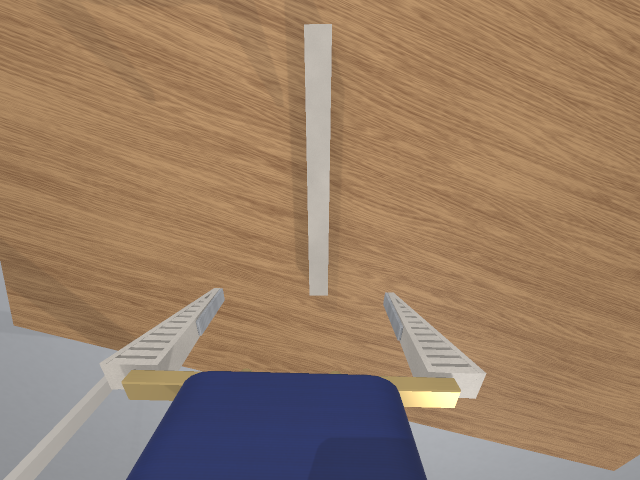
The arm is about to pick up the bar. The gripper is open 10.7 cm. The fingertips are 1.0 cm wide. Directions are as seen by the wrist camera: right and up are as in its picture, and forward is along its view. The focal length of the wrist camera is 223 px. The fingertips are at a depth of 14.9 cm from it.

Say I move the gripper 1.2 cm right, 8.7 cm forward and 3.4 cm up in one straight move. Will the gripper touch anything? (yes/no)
no
